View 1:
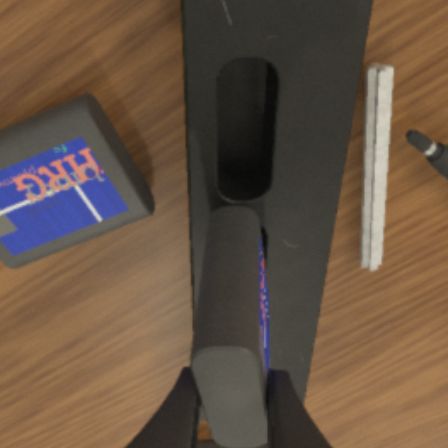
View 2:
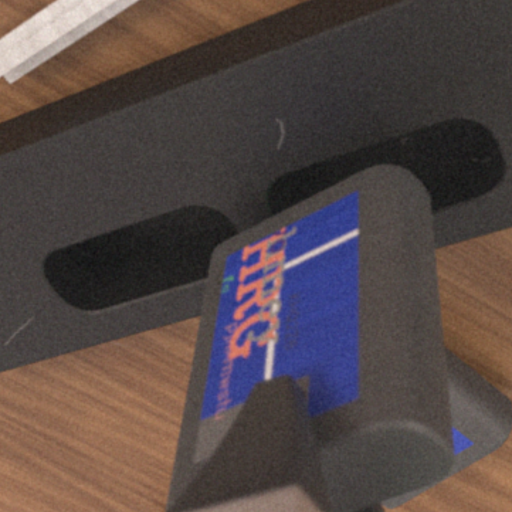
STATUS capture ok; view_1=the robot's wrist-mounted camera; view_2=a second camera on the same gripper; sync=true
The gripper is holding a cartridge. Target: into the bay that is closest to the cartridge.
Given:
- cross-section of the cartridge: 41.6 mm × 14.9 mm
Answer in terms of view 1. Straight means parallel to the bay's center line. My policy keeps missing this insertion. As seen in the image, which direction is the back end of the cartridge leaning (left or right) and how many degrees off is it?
Left, 9 degrees
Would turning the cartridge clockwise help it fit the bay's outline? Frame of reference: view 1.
Yes.
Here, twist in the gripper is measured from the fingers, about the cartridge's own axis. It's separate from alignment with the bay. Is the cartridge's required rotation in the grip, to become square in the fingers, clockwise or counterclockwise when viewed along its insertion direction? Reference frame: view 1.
Clockwise
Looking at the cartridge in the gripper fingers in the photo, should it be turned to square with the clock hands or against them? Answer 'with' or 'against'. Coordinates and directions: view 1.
with
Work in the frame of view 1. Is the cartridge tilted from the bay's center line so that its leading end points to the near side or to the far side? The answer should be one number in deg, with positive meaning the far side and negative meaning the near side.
-1
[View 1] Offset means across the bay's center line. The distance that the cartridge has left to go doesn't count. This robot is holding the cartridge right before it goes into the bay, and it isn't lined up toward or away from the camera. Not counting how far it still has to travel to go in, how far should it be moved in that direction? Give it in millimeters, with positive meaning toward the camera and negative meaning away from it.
-12.3 mm
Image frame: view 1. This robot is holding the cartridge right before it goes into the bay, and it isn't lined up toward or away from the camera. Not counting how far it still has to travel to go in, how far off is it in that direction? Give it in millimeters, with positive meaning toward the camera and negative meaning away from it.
+12.3 mm
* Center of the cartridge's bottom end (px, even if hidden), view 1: x=239, y=258
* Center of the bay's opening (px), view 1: x=240, y=275
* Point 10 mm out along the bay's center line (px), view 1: x=244, y=296
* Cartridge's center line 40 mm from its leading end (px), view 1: x=234, y=369
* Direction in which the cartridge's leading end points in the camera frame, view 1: [0.02, -0.62, 0.79]
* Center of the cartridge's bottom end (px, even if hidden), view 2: x=317, y=231
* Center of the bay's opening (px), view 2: x=382, y=186
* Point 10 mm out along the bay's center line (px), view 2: x=376, y=220
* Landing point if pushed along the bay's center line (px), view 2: x=322, y=212
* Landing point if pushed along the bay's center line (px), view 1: x=237, y=247
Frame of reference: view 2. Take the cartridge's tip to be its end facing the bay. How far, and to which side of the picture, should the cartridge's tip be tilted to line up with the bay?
8° to the right
